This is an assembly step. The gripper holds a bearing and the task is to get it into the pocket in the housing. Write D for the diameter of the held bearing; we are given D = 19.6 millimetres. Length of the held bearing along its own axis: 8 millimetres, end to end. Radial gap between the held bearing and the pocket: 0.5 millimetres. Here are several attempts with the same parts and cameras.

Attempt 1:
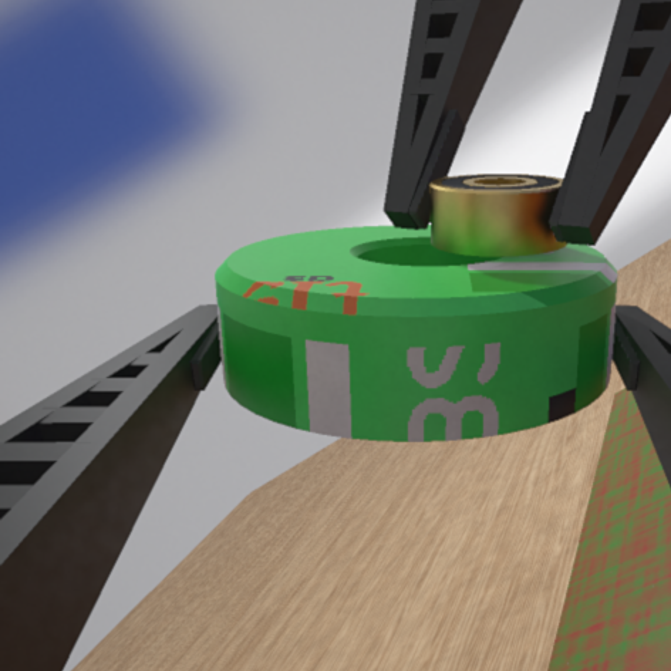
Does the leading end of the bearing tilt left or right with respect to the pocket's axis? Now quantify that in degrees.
Right, 1°

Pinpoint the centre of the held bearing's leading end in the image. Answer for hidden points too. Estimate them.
[499, 241]

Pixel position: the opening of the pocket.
[429, 250]

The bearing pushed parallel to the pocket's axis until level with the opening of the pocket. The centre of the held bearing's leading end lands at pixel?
[499, 249]

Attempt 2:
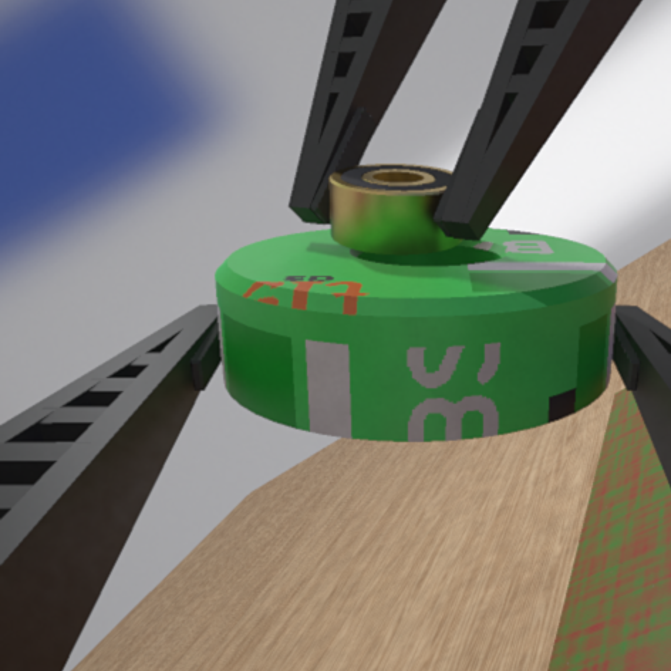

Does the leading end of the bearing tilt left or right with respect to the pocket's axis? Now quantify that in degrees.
Left, 2°

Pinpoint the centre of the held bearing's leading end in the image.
[397, 234]

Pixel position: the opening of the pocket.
[429, 250]

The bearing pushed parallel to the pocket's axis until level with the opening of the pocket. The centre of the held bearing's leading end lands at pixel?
[397, 243]

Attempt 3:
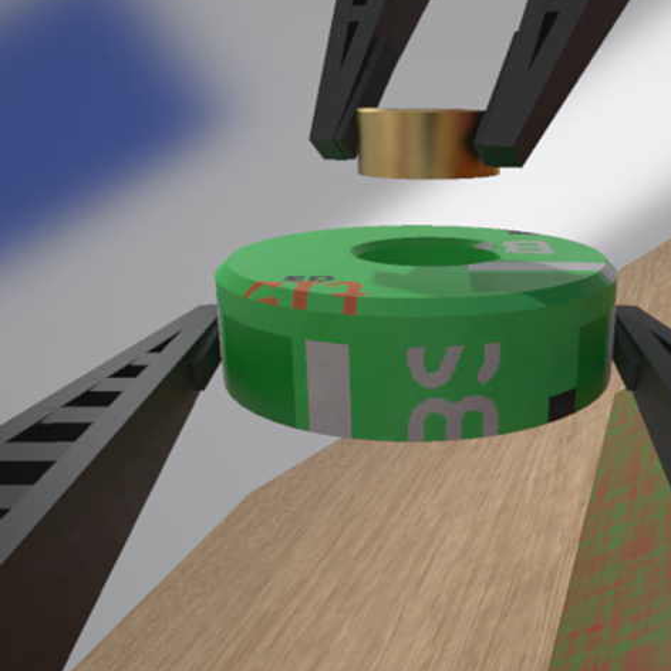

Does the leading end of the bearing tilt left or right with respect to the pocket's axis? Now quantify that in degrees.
0°

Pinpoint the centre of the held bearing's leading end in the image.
[429, 173]

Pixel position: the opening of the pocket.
[429, 250]

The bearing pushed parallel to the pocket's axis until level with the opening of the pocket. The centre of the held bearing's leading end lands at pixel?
[429, 250]

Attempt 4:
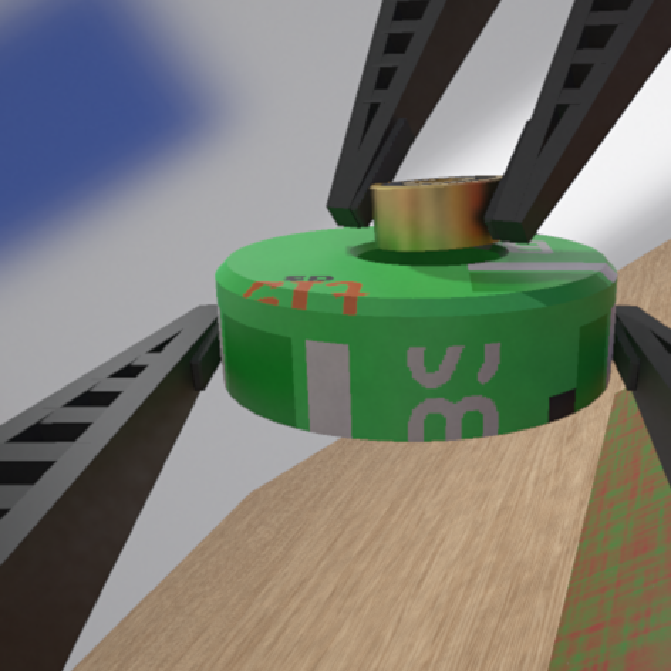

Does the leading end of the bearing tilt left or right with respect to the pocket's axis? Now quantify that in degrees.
Right, 5°

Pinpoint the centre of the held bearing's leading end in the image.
[443, 239]

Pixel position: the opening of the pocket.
[429, 250]

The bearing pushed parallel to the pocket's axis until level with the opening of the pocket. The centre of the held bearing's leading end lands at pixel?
[443, 247]

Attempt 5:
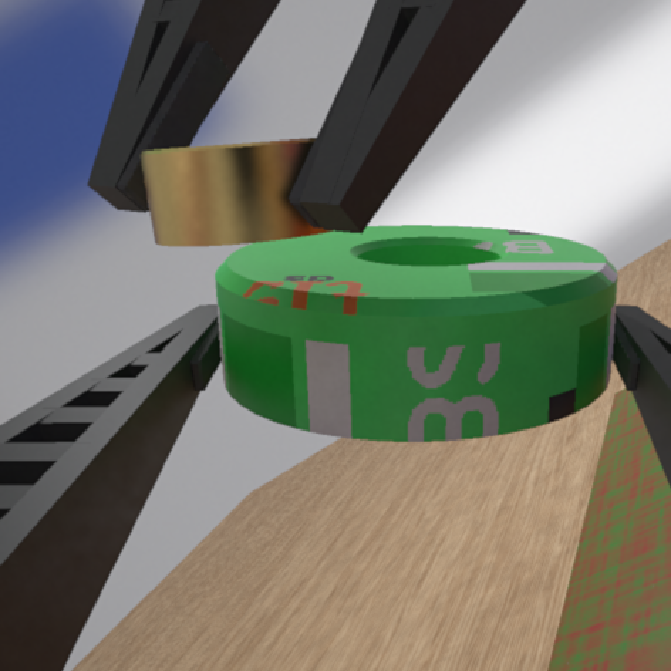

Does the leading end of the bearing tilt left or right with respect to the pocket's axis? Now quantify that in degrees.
Right, 4°

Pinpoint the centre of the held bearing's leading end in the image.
[259, 230]

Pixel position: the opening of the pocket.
[429, 250]

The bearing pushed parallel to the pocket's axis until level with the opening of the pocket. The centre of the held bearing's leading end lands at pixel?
[264, 305]

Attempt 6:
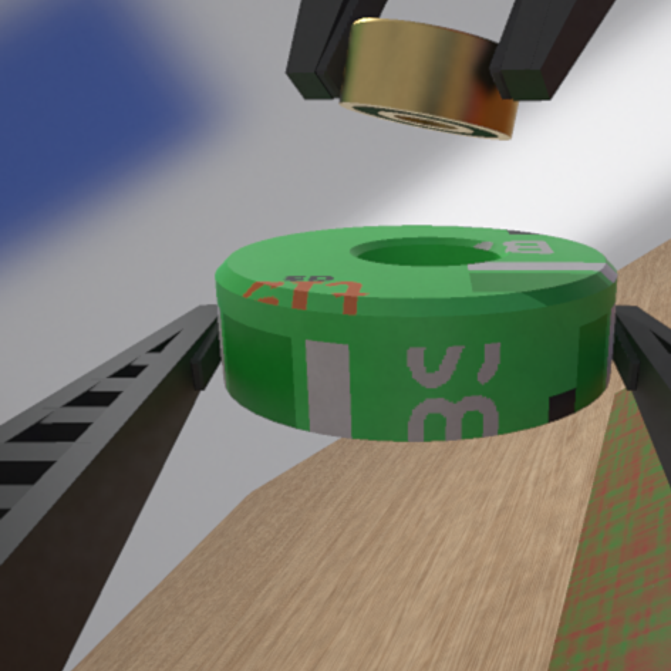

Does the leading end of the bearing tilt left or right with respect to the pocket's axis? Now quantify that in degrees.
Left, 11°

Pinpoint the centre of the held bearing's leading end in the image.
[425, 122]

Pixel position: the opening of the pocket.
[429, 250]

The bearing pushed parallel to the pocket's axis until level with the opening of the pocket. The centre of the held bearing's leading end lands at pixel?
[426, 278]

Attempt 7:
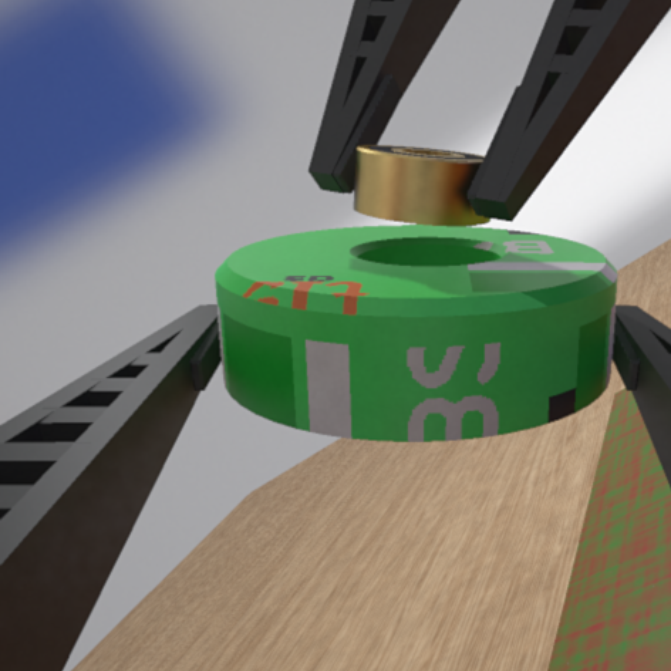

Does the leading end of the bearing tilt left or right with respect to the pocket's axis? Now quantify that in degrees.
Left, 5°

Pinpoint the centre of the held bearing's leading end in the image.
[422, 213]

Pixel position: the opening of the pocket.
[429, 250]

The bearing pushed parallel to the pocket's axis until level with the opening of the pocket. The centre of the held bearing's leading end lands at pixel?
[422, 248]

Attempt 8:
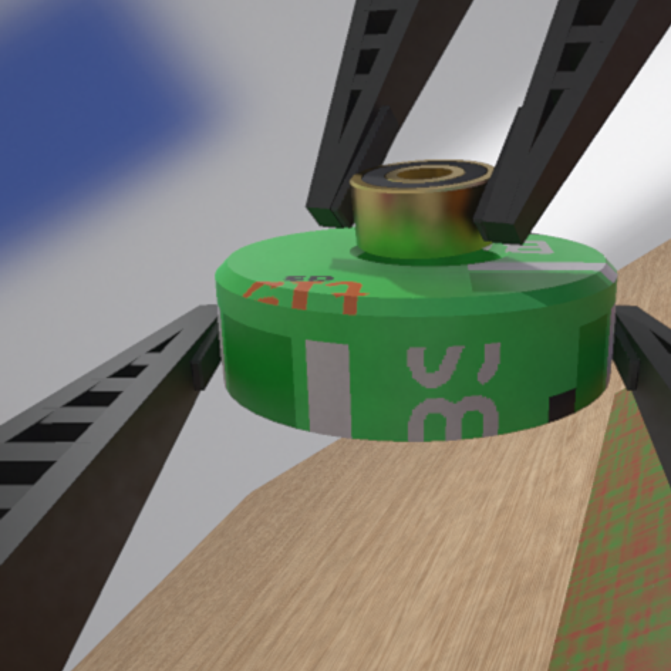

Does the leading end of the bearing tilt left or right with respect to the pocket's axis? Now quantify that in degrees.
Right, 4°

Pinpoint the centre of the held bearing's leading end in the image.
[429, 235]

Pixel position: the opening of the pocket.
[429, 250]

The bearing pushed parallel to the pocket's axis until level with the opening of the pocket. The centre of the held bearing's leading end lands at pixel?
[429, 256]
